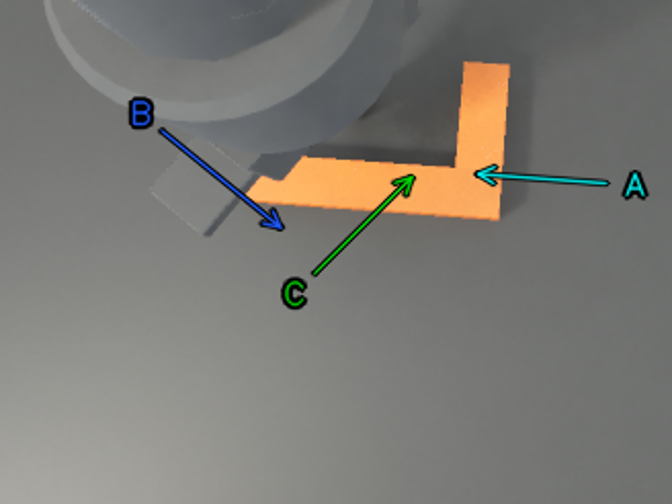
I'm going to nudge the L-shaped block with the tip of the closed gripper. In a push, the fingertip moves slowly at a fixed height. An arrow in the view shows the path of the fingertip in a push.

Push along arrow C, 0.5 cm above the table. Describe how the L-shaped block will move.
It slides along with almost no turn.
